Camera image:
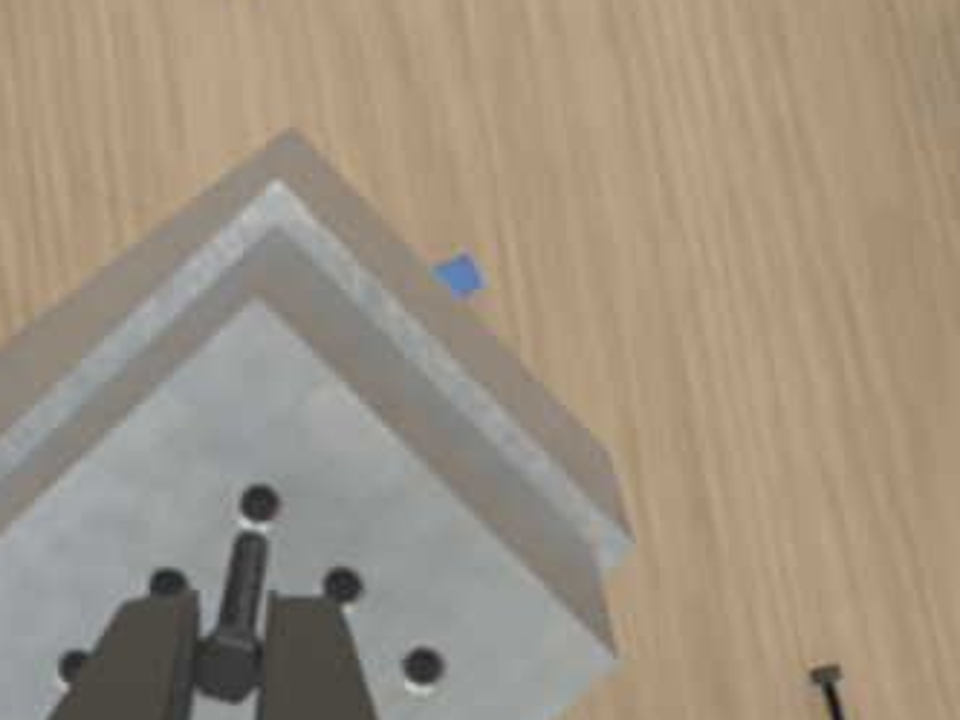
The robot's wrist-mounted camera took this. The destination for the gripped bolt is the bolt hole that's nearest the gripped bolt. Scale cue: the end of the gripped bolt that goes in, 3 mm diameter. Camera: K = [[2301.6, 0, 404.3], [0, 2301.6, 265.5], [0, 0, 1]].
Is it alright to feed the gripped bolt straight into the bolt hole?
Yes. It's lined up and straight, so slide it straight in.
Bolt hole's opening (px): [258, 506]
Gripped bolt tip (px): [251, 545]
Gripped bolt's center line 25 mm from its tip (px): [227, 671]
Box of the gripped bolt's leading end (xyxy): [233, 528, 269, 562]
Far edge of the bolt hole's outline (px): [255, 525]
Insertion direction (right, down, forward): [0.00, -0.23, 0.97]
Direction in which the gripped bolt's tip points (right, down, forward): [0.00, -0.23, 0.97]
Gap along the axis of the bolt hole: 9.3 mm
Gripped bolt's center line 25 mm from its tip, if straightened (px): [227, 671]
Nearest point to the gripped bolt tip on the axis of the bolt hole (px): [251, 545]
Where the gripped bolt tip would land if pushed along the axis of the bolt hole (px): [258, 506]
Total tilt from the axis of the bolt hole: 0 degrees
